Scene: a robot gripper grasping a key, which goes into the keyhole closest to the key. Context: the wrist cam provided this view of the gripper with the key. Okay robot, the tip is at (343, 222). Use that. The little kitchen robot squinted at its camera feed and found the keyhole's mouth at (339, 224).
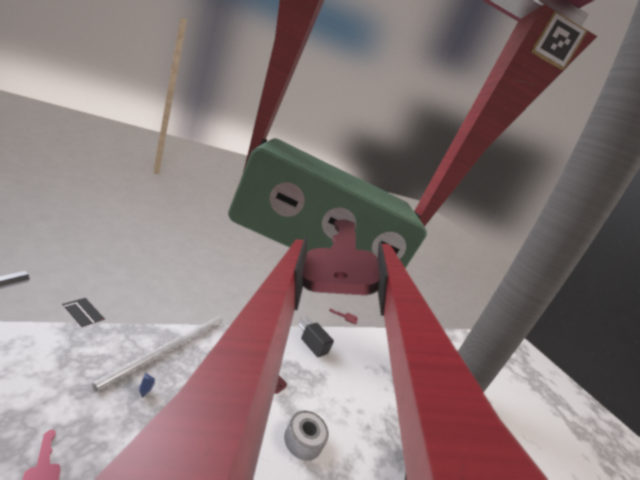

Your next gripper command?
Tilt the key's rear end 2 degrees right, pivoting on its tip. Turn it 24 degrees clockwise, as seen from its rear end. Shift the key 2 mm left and 4 mm farther from the camera. Then slide it straight in.

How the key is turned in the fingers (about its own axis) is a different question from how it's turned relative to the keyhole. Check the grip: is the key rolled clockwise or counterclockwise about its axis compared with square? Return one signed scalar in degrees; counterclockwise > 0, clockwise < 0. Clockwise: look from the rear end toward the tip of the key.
0
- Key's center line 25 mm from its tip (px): (342, 248)
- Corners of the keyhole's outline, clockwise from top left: (330, 216), (350, 225), (347, 231), (327, 222)
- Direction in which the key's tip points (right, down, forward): [0.09, -0.41, 0.91]
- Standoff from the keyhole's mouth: 10 mm
